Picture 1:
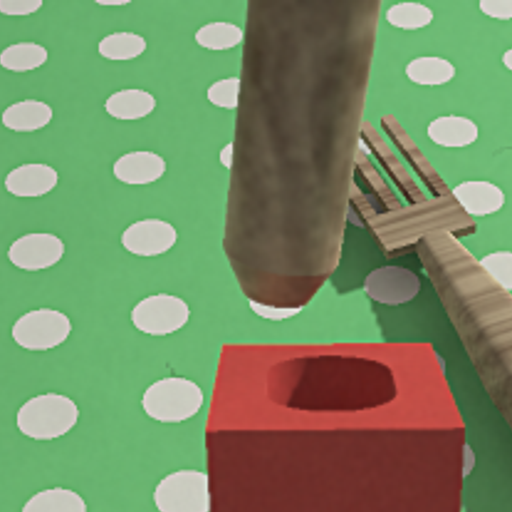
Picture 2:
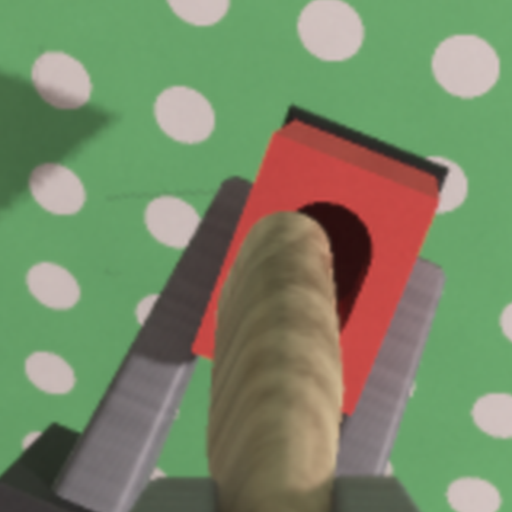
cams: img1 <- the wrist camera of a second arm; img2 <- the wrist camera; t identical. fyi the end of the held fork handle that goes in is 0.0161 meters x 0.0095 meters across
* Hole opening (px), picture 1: x=330, y=381
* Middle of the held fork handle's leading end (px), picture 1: x=277, y=285
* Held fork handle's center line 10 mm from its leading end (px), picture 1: x=294, y=164
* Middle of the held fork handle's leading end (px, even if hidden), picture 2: x=273, y=267
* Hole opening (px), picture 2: x=313, y=277
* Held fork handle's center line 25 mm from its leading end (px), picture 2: x=273, y=357
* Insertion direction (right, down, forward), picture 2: [0.08, -0.28, 0.96]
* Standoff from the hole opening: 8.1 mm
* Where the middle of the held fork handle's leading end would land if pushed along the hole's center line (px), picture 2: x=279, y=258
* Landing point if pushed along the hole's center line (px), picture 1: x=280, y=380
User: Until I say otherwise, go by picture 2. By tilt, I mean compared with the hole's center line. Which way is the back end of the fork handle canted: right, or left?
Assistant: It's canted right.
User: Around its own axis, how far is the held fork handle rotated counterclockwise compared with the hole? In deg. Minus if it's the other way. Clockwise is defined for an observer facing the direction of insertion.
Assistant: -3.7
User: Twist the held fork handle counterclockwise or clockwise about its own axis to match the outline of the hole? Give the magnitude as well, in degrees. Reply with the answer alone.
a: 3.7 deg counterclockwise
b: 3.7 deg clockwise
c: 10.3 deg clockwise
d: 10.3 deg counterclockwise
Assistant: a
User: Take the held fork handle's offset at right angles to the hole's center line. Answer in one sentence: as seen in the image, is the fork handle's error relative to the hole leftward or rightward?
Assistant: Its error is leftward.
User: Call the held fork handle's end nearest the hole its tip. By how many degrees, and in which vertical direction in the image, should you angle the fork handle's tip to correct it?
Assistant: 12.4° down
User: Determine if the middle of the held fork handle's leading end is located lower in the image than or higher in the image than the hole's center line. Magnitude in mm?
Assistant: 2.1 mm higher
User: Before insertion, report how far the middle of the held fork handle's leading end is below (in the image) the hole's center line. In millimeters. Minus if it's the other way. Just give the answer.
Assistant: -2.1
